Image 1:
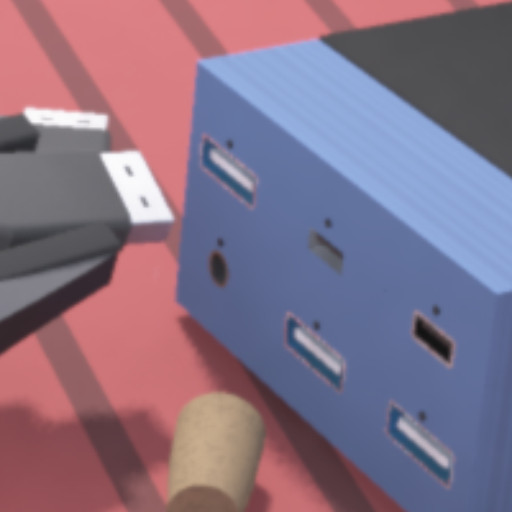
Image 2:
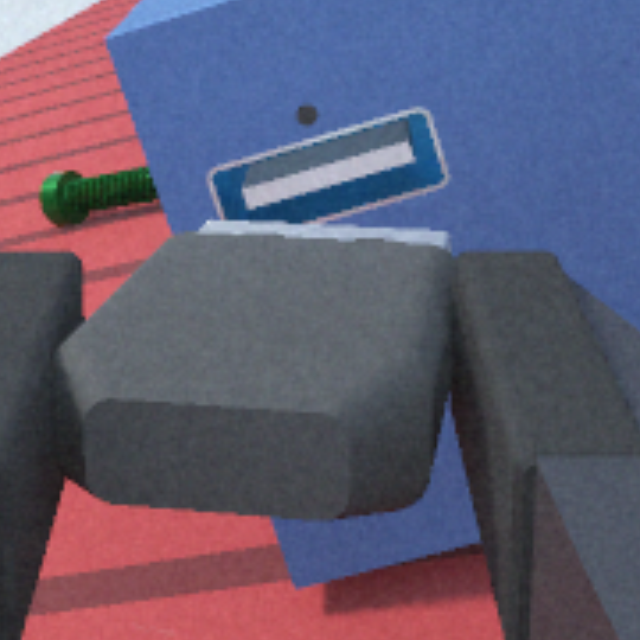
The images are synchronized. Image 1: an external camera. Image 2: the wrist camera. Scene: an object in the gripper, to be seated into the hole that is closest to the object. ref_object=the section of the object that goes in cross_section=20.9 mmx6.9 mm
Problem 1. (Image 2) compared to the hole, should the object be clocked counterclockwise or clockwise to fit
counterclockwise
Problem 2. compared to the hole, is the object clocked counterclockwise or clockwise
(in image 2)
clockwise
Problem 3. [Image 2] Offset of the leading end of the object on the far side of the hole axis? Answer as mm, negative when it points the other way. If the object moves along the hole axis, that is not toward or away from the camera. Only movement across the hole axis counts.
2.4
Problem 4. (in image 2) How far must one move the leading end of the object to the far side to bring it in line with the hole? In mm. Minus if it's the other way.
-2.4
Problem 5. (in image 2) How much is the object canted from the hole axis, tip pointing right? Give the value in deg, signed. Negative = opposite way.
7
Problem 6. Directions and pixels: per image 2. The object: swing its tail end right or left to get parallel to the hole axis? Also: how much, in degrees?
right, 7°
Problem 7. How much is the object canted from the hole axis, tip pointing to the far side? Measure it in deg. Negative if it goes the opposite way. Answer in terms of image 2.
2
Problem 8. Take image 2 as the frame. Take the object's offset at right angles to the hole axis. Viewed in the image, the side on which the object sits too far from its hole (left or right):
Right
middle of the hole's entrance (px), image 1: (228, 171)
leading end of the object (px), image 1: (152, 196)
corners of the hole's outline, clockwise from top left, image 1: (203, 134), (256, 177), (253, 208), (200, 164)
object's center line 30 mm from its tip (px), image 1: (23, 205)
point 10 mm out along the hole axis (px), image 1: (188, 179)
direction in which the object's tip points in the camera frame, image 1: [0.89, -0.01, 0.46]
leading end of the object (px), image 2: (327, 264)
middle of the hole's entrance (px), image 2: (327, 177)
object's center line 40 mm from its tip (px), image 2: (228, 436)
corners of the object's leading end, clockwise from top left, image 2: (205, 218), (452, 230), (450, 310), (205, 296)
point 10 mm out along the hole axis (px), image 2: (323, 207)
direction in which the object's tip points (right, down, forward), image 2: [0.17, -0.16, 0.97]
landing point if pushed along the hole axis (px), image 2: (333, 202)
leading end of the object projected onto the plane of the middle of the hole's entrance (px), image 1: (226, 181)
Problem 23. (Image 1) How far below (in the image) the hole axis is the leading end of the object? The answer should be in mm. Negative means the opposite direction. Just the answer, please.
2.1
